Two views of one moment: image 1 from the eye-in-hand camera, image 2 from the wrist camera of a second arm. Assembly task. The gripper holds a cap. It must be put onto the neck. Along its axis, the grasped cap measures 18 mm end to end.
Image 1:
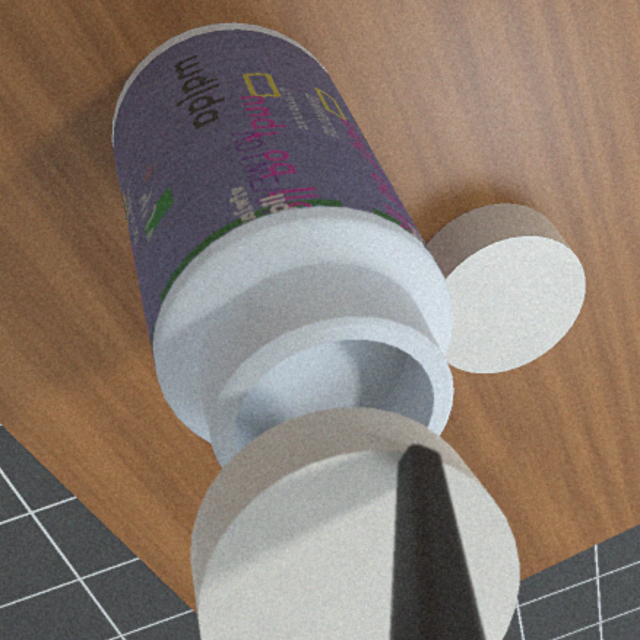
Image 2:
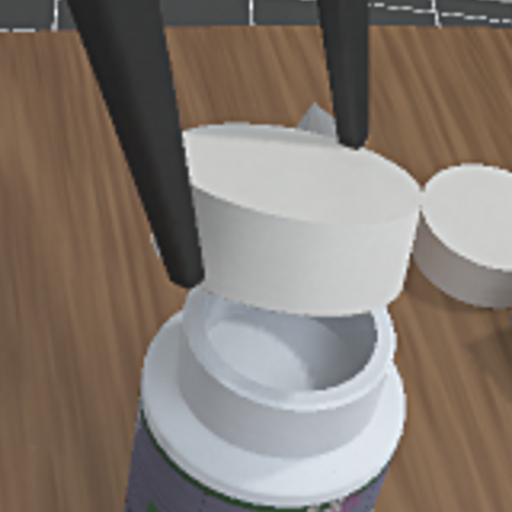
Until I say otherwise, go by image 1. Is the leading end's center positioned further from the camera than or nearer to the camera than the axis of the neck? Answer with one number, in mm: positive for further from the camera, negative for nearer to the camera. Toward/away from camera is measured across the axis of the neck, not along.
4.4

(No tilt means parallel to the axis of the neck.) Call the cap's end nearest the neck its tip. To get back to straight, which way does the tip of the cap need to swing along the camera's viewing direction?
Toward the camera

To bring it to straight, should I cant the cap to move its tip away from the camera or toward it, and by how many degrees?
Tip toward the camera, 21°
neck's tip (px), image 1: [336, 421]
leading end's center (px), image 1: [341, 545]
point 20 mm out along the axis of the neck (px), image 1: [367, 504]
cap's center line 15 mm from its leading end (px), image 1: [361, 592]
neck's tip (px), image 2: [290, 322]
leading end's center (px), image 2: [278, 257]
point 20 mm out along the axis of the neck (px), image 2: [307, 252]
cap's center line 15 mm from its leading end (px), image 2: [292, 182]
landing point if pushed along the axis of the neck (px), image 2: [260, 336]
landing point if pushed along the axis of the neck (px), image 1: [309, 449]
